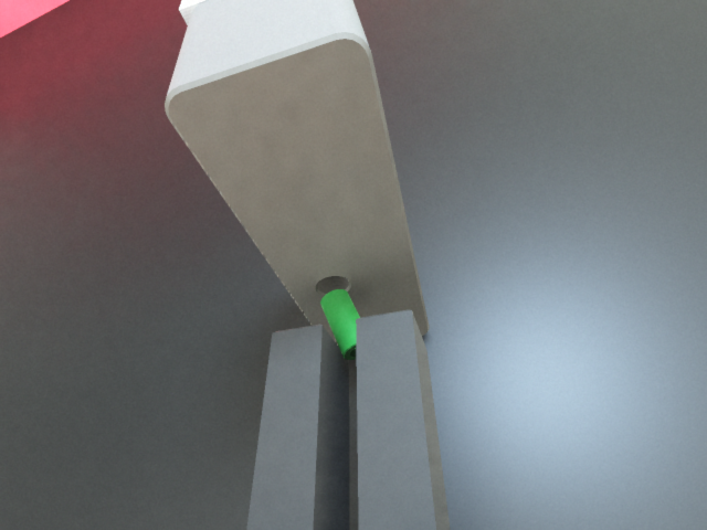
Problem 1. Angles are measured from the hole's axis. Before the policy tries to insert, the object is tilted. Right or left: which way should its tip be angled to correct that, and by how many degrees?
Right, 15 degrees
